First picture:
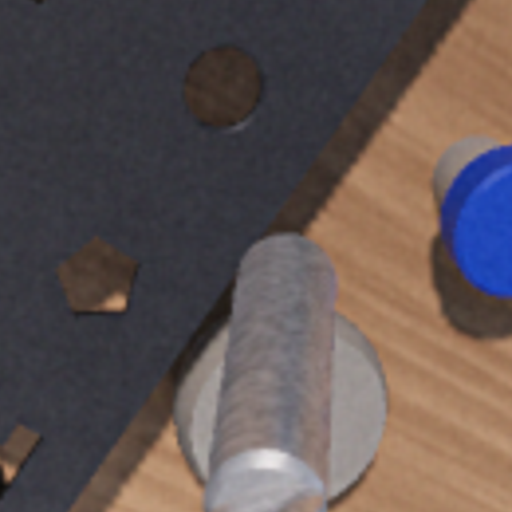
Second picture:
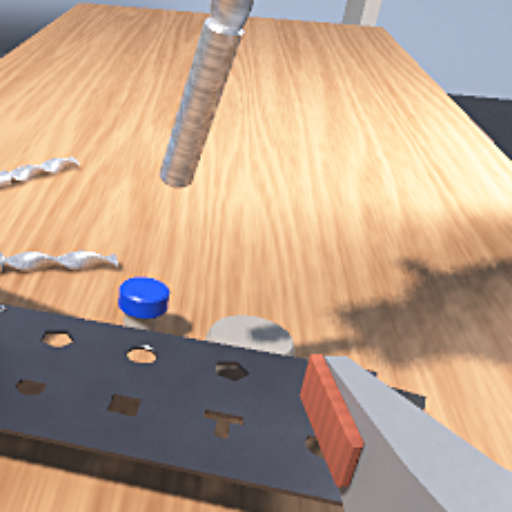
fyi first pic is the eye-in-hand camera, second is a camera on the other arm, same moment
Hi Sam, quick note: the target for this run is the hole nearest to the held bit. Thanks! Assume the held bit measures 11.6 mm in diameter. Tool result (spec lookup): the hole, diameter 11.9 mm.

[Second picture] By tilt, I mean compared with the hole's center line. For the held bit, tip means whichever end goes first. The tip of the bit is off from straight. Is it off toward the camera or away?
away

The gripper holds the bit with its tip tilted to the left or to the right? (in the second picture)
The tip is tilted to the left.

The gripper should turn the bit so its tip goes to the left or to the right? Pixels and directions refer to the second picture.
So the tip goes to the right.

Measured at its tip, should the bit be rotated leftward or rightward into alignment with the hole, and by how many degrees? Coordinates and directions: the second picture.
Rightward, 9°

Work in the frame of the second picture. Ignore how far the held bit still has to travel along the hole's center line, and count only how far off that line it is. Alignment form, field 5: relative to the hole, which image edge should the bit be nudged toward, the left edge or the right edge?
Left edge

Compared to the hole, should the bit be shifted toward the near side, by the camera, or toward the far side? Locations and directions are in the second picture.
Toward the far side, 6.2 mm.

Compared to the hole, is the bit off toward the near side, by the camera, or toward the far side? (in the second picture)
Toward the near side, 6.2 mm.

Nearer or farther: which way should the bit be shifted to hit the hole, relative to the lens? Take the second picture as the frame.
Farther
